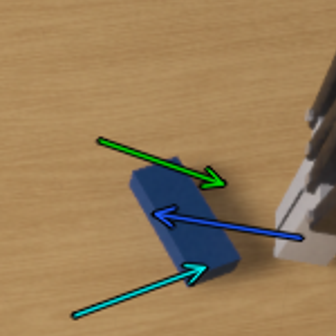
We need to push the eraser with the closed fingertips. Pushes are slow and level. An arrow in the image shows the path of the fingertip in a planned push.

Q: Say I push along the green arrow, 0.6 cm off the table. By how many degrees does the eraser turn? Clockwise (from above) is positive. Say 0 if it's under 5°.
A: 47
